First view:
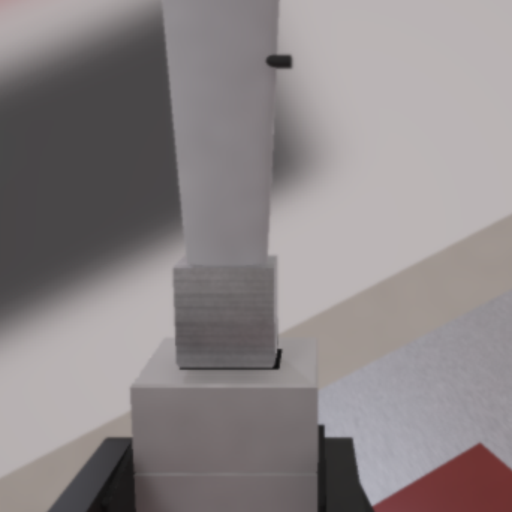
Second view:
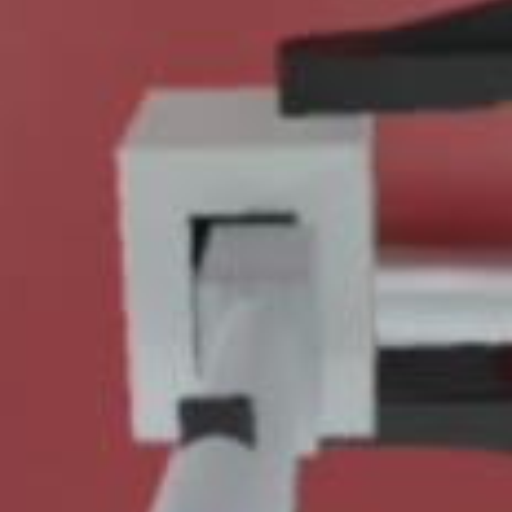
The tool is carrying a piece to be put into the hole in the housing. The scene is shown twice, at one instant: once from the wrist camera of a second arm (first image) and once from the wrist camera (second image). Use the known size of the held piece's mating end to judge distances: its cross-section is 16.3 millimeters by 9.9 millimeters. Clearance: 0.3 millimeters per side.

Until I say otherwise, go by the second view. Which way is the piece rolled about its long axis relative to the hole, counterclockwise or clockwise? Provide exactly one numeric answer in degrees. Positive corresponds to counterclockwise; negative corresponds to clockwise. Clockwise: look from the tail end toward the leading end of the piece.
0

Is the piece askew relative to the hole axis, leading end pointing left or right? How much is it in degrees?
0°

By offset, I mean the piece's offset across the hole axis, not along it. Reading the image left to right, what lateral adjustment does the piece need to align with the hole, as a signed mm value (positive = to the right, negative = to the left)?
-2.3 mm

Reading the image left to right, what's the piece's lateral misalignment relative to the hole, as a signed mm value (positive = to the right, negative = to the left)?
+2.3 mm

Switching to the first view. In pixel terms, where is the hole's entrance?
(232, 358)

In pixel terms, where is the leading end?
(229, 357)

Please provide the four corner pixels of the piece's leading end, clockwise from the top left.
(189, 348), (276, 348), (272, 367), (179, 367)

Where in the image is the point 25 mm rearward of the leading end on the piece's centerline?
(226, 213)

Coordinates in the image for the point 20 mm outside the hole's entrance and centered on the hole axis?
(230, 247)

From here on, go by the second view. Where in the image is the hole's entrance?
(246, 296)

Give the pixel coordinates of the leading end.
(269, 302)

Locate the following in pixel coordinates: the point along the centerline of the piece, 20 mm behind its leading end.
(253, 383)

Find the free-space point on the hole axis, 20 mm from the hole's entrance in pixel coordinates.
(228, 376)

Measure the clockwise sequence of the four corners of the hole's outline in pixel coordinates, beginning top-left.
(188, 214), (298, 212), (304, 376), (196, 378)

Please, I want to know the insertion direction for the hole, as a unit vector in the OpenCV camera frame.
[0.01, -0.22, 0.98]

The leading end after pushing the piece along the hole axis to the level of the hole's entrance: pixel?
(270, 298)

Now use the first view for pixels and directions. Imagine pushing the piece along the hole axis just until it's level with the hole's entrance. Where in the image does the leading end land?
(229, 363)

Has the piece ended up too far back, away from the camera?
No

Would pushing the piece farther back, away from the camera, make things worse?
No
